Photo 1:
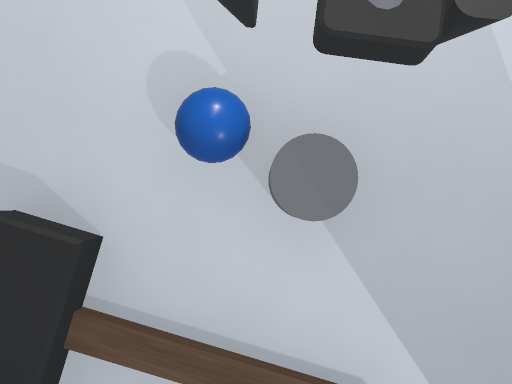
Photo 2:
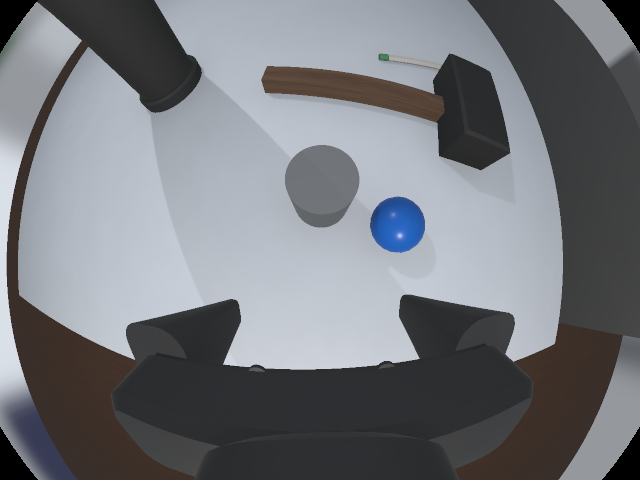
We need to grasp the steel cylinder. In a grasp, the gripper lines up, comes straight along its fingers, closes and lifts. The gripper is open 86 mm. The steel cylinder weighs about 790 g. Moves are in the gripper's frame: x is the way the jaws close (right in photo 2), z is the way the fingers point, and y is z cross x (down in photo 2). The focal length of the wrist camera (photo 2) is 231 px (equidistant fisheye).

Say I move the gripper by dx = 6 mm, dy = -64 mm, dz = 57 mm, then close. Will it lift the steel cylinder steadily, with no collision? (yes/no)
yes

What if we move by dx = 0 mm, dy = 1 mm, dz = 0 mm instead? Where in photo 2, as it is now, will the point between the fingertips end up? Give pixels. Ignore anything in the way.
(319, 312)

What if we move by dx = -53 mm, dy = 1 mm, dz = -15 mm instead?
(213, 326)

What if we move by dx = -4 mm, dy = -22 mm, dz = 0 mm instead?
(311, 271)

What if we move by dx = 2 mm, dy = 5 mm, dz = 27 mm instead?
(323, 298)

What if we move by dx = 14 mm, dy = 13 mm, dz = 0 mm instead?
(346, 330)

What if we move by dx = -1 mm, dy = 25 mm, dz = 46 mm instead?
(318, 313)

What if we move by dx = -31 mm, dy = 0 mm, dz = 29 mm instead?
(271, 291)

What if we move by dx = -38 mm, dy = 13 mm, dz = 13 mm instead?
(256, 320)
